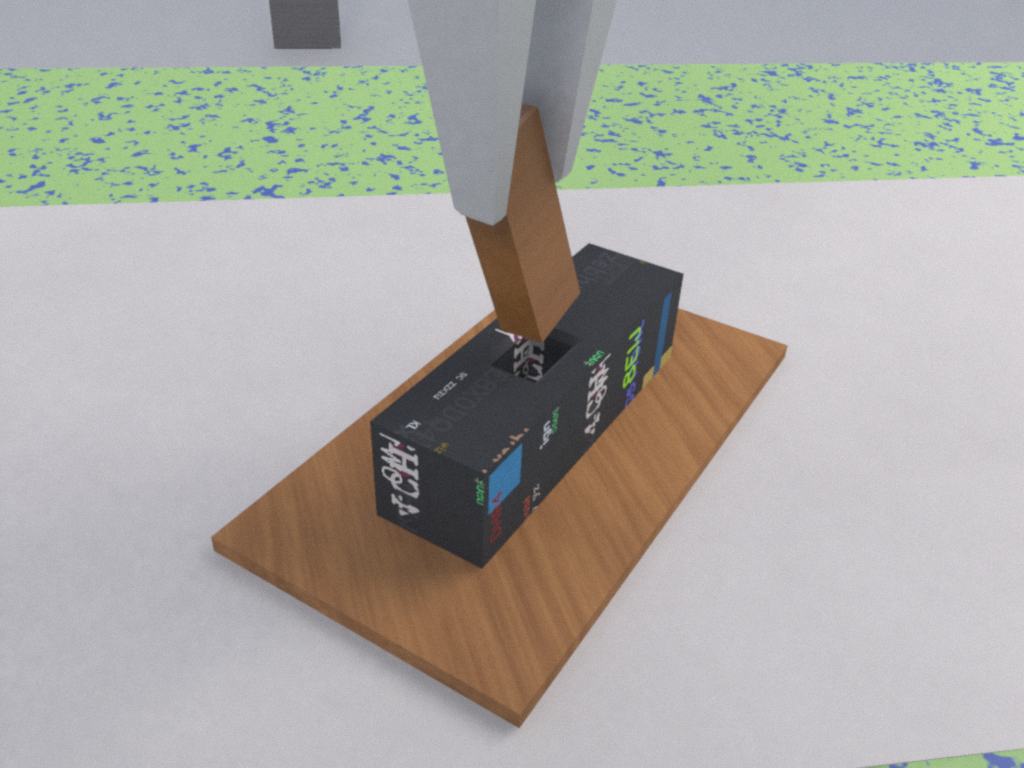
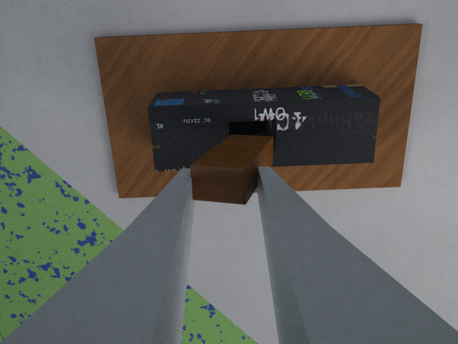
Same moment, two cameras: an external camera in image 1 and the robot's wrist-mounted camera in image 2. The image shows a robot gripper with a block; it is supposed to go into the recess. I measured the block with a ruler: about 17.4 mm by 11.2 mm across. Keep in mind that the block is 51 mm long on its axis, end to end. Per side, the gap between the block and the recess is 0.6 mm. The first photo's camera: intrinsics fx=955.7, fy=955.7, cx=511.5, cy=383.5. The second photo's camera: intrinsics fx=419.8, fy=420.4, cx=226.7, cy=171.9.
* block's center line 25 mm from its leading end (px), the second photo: (237, 163)
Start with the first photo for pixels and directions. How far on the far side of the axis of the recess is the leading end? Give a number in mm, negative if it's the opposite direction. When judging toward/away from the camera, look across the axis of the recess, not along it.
-0.9
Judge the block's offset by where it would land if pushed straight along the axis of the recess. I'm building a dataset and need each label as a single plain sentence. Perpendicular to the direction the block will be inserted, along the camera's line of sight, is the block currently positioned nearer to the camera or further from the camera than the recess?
It is positioned nearer to the camera.
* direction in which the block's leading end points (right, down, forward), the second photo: [0.27, -0.27, 0.93]
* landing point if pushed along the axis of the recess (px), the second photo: (250, 140)
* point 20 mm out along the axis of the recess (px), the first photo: (536, 277)
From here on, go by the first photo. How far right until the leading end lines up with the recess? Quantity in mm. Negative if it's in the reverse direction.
-1.6
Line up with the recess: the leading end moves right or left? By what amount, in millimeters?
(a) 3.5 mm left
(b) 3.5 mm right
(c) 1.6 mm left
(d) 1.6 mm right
c
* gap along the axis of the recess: 10.9 mm
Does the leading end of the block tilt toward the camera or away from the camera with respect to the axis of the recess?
away
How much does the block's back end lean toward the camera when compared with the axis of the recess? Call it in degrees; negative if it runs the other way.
10
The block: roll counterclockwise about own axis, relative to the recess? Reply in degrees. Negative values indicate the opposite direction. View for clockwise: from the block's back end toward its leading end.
-1
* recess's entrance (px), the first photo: (532, 349)
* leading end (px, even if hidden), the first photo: (541, 313)
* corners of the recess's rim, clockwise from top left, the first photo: (489, 359), (530, 324), (574, 340), (534, 377)
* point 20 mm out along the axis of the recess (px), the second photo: (253, 152)
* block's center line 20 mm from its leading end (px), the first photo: (523, 247)
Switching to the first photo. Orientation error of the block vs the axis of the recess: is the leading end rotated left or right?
right
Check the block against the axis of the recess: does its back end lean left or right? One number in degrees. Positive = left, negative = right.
14
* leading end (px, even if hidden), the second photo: (252, 148)
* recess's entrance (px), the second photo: (250, 136)
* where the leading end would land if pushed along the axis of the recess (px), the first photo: (539, 352)
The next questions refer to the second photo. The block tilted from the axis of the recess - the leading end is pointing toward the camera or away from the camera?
away
